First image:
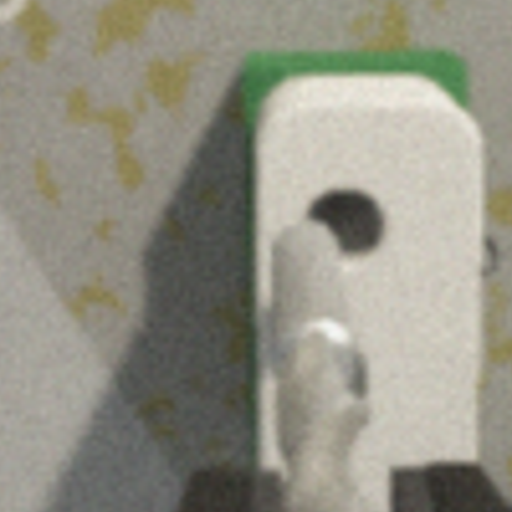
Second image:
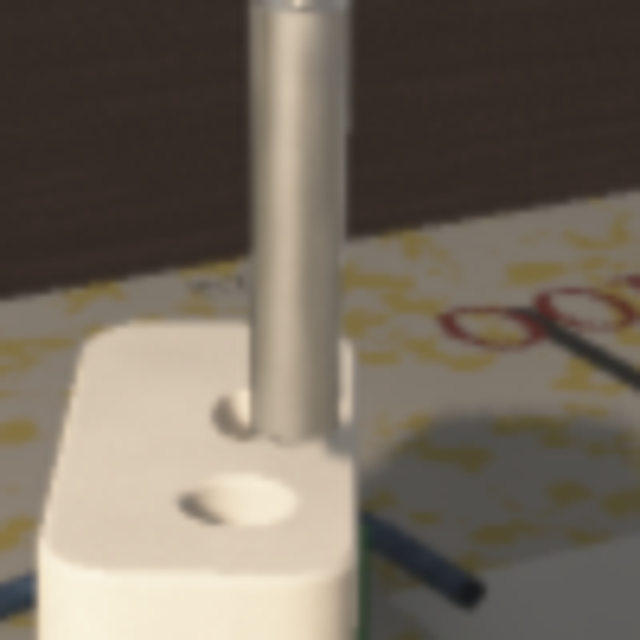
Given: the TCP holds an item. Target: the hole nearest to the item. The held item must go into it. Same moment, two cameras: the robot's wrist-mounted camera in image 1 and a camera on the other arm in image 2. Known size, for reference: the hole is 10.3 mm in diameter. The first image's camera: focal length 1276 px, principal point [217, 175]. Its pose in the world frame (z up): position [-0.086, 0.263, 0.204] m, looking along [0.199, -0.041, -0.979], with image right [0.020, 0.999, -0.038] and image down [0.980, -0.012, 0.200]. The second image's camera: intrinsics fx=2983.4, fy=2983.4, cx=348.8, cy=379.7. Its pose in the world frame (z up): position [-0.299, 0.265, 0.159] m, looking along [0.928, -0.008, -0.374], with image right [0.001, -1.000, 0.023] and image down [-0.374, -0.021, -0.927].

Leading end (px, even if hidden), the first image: [304, 252]
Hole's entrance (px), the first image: [343, 228]
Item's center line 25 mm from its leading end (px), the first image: [311, 314]
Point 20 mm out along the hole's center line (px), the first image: [354, 271]
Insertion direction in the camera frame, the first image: [0.04, -0.20, 0.98]
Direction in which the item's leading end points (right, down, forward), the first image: [0.04, -0.20, 0.98]
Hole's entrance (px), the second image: [237, 501]
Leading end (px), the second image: [294, 431]
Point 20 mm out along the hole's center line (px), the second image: [239, 298]
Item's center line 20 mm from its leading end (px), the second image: [298, 226]
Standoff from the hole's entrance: 7 mm
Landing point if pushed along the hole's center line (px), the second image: [293, 496]
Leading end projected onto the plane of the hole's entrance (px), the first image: [303, 238]

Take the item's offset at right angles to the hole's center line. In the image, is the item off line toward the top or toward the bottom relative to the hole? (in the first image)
Toward the bottom

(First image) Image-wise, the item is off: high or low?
Low

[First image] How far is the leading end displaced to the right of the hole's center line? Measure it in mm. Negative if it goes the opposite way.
-5

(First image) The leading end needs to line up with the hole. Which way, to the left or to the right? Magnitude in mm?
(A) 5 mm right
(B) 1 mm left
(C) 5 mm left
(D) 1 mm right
A

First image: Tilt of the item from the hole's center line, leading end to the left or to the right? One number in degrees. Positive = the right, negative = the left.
0
